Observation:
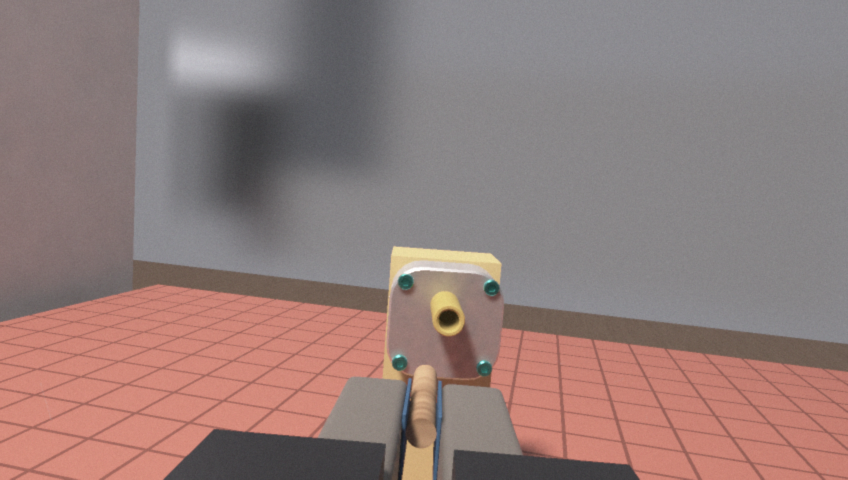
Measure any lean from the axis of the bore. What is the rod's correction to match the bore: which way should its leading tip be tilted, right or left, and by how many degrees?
Left, 3 degrees
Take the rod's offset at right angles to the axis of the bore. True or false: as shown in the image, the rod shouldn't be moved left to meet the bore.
True
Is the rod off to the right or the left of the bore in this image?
The left
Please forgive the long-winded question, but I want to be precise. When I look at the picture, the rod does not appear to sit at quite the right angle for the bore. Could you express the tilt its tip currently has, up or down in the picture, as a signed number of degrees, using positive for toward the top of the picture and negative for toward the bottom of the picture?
-3°
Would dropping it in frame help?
No
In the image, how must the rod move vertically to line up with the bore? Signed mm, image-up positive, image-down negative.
+2.2 mm
